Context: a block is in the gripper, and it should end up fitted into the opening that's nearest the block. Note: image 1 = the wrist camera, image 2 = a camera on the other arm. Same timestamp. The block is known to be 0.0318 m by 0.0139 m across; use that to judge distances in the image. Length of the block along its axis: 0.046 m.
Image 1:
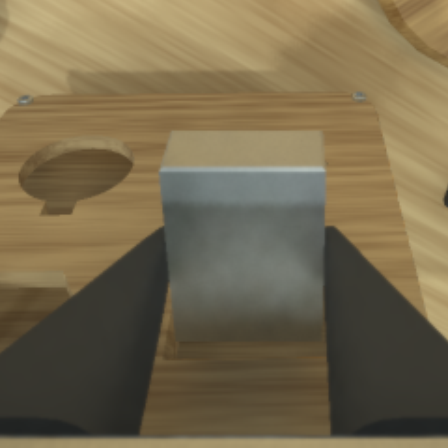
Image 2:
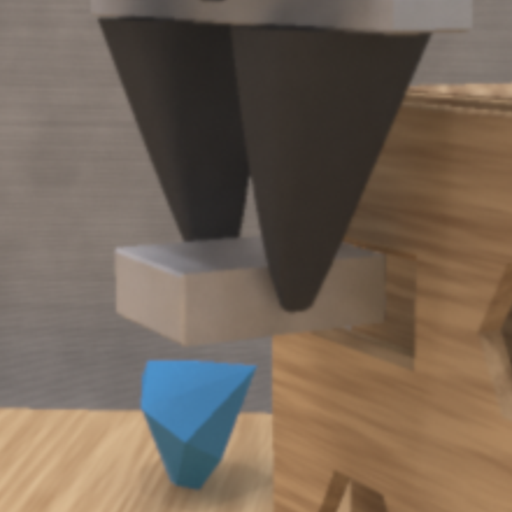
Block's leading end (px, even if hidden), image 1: (250, 318)
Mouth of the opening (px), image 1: (259, 314)
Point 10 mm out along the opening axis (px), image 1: (259, 282)
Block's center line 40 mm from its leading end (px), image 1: (245, 173)
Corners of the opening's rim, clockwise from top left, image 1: (184, 282), (337, 280), (344, 349), (172, 352)
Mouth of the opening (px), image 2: (360, 296)
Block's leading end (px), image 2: (346, 275)
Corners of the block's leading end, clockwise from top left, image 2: (310, 235), (386, 257), (384, 318), (309, 291)
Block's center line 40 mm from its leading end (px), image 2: (174, 292)
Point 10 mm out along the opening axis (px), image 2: (320, 301)
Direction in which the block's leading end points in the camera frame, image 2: [0.86, -0.13, 0.50]
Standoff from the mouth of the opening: 5 mm
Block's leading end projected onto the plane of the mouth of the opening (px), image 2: (365, 273)
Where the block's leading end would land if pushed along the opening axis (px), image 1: (251, 333)
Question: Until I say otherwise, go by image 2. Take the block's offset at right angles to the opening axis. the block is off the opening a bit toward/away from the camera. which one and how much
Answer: toward, 3 mm
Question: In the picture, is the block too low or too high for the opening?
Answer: It's too high in the picture.
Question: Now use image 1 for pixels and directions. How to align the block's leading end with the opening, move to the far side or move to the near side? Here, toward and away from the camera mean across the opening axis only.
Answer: Far side
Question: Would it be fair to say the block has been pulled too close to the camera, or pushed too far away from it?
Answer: pulled
